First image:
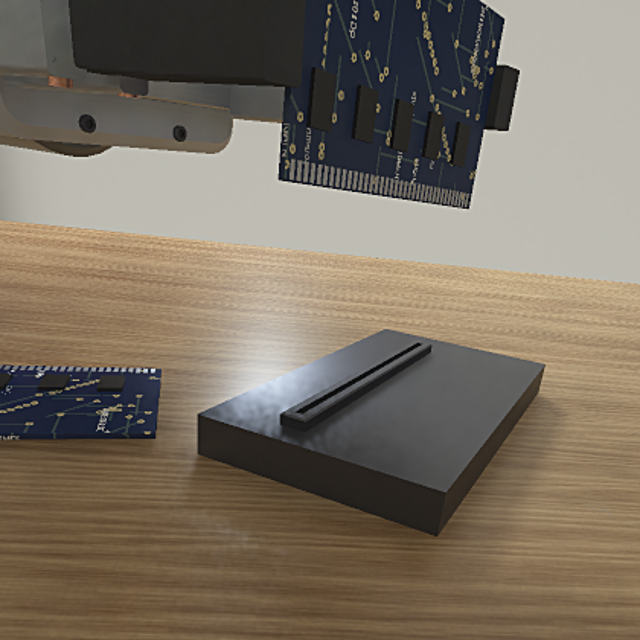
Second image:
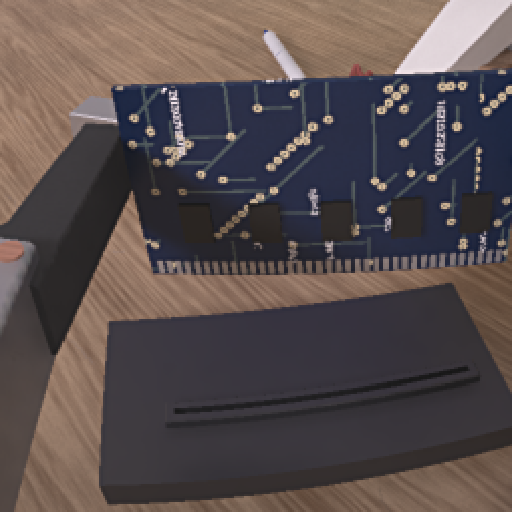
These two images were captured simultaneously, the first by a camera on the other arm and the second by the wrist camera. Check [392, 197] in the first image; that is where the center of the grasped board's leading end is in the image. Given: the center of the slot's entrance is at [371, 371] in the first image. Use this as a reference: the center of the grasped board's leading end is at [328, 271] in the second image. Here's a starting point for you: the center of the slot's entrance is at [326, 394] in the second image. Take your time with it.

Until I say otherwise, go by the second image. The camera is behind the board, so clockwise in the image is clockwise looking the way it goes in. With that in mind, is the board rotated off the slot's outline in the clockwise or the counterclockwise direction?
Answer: It's rotated off in the clockwise direction.
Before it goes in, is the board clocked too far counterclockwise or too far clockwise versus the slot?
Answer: clockwise
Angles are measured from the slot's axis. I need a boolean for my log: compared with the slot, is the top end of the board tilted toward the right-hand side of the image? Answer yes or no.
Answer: no
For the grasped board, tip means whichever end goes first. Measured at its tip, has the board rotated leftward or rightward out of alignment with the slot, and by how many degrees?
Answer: Rightward, 3°
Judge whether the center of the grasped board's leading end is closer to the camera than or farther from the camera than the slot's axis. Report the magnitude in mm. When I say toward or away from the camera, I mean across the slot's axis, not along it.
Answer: 0 mm
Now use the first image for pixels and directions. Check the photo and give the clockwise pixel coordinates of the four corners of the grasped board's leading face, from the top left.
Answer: [283, 181], [289, 182], [466, 208], [461, 208]
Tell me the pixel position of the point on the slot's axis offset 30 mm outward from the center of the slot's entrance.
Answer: [385, 256]
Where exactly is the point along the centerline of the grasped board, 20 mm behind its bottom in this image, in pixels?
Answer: [405, 102]
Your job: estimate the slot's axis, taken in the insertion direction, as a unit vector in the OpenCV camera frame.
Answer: [-0.10, 0.89, 0.44]
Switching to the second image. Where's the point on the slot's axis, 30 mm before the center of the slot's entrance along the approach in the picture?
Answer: [327, 315]
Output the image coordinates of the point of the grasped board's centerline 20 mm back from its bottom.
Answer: [323, 196]
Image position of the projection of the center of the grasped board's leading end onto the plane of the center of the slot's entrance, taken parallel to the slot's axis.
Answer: [326, 394]
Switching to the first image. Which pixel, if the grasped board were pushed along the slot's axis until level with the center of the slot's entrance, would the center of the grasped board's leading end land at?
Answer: [370, 371]
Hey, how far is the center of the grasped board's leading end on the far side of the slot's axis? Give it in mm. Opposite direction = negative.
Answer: 0
